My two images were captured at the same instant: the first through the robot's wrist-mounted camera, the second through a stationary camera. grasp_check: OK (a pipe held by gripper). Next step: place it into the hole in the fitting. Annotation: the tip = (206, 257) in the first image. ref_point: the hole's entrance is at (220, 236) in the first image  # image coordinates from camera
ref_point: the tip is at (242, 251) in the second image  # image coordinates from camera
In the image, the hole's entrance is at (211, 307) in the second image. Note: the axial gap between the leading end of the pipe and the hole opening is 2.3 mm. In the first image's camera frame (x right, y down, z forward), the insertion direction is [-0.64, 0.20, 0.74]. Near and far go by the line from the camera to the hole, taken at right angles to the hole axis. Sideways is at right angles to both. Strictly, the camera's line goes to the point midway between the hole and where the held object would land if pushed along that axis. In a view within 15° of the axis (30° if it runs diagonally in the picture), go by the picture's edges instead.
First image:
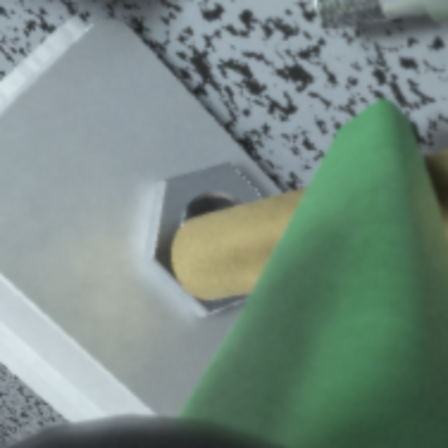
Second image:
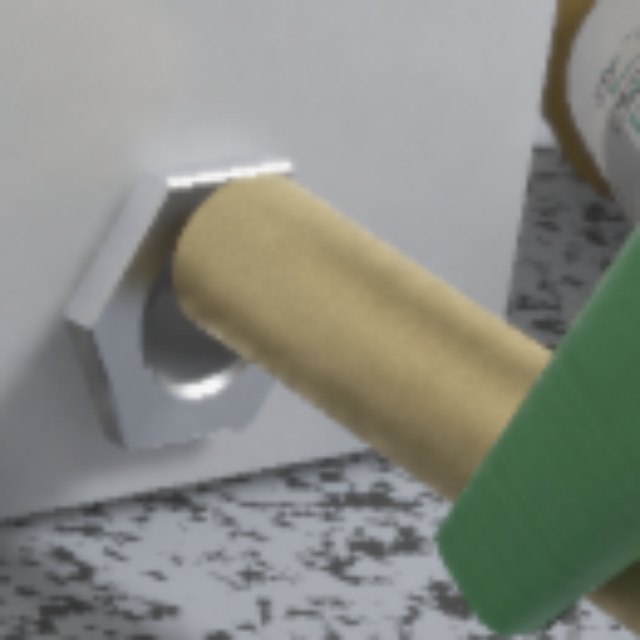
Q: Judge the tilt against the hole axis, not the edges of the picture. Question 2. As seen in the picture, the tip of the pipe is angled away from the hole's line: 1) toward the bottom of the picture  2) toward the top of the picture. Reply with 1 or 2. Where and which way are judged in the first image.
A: 2

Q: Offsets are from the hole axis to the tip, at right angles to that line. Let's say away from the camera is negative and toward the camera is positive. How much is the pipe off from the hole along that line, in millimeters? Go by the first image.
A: +5.2 mm

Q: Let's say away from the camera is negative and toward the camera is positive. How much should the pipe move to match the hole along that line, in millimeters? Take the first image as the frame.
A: -5.2 mm

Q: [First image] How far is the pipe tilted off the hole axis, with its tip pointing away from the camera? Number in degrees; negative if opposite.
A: -6

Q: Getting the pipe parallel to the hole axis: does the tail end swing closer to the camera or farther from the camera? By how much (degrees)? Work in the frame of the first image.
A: Closer, 6 degrees
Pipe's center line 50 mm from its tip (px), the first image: (426, 209)
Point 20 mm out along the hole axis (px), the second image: (377, 393)
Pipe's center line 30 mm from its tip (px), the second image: (469, 406)
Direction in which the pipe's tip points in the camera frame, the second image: [-0.46, -0.34, 0.82]
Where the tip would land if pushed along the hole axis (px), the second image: (224, 241)
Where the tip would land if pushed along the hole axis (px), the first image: (200, 259)

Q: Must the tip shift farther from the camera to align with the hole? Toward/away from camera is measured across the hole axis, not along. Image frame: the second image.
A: Yes

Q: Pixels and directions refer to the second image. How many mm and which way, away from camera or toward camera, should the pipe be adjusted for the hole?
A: 2.4 mm away from the camera.
